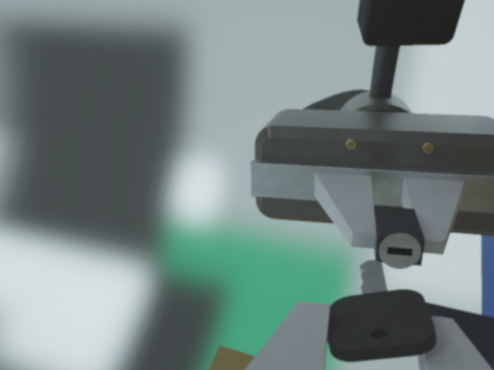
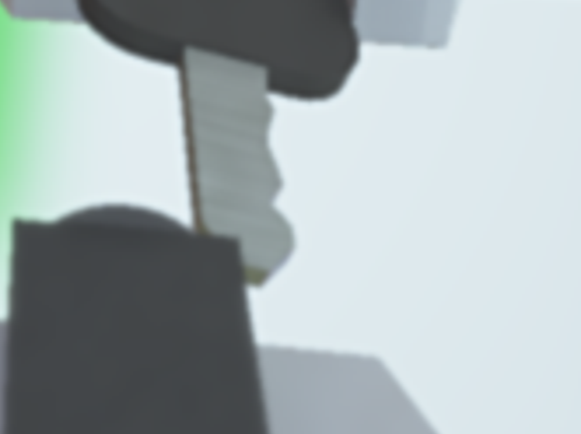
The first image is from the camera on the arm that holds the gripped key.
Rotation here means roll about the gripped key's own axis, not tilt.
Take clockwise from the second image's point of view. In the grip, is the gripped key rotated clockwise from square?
Yes

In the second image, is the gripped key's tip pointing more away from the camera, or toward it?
Toward
